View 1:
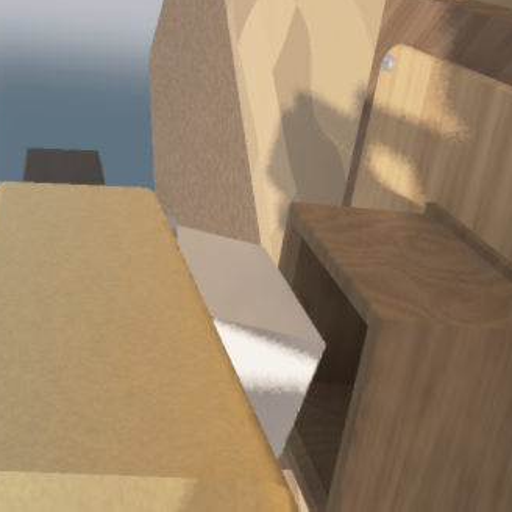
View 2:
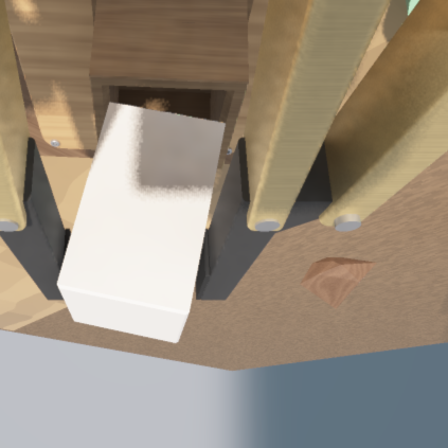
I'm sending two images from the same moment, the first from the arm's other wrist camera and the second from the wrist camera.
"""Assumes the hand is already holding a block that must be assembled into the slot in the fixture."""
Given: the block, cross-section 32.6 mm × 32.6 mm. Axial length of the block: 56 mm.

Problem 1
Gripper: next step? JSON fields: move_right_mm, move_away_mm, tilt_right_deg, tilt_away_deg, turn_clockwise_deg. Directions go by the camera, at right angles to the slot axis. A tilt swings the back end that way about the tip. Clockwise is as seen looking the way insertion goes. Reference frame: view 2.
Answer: {"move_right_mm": -0.2, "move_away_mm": 4.1, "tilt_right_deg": 9, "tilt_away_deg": 1, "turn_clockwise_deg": 0}

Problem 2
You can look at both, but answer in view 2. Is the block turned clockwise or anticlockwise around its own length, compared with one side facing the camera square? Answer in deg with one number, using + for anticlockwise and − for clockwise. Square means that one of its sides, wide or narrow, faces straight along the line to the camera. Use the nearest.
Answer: +5

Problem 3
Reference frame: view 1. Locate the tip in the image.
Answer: (264, 367)

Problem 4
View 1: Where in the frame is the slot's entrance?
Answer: (305, 357)

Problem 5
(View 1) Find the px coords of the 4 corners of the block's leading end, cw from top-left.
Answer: (267, 252), (325, 345), (260, 503), (218, 383)

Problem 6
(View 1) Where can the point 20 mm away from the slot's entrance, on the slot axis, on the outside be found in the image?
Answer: (201, 348)

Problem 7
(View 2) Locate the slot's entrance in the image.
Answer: (164, 129)

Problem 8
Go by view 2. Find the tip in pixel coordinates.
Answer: (164, 145)

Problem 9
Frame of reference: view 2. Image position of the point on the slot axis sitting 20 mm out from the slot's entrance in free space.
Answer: (162, 183)

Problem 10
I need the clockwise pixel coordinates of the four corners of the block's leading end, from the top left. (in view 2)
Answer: (112, 102), (222, 122), (207, 182), (116, 164)

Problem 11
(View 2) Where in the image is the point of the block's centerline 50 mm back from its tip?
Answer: (128, 297)

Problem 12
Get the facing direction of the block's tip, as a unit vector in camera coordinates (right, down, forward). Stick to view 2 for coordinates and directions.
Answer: [0.21, -0.92, 0.32]

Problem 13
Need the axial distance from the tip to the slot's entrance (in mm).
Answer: 9.1 mm

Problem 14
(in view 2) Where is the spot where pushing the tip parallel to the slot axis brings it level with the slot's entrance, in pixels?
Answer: (165, 120)

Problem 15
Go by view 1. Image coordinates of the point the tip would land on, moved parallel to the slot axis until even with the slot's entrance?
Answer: (313, 371)
